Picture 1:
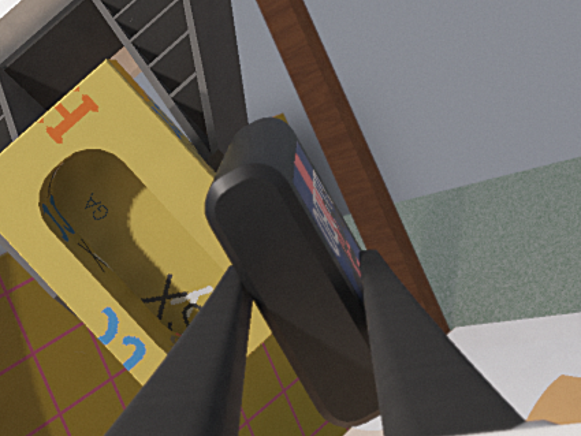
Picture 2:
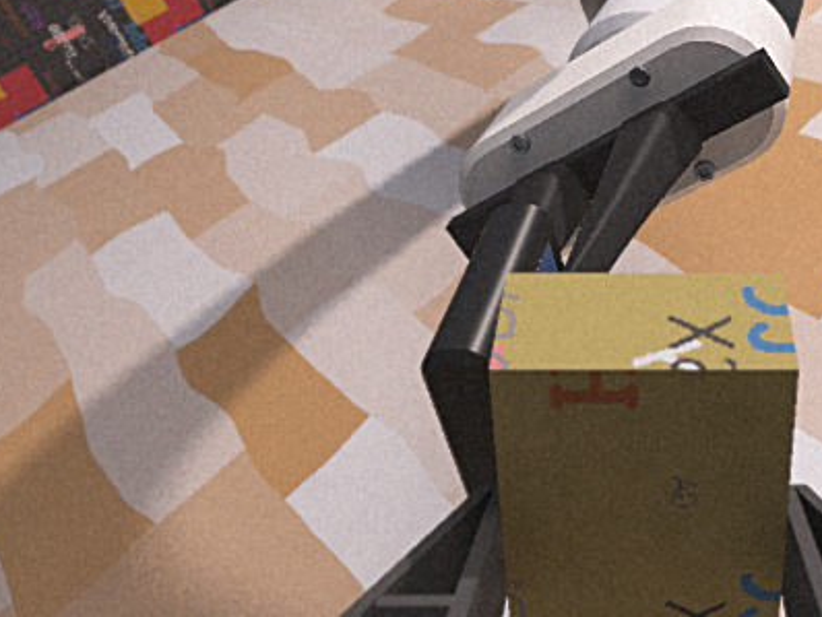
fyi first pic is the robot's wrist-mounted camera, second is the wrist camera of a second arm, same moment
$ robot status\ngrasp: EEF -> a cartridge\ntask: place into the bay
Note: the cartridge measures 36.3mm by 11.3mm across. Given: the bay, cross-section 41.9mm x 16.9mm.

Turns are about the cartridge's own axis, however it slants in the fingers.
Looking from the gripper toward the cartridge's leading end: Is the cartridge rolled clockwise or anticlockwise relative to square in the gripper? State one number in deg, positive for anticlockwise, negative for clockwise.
23

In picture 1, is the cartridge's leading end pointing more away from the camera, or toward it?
Away
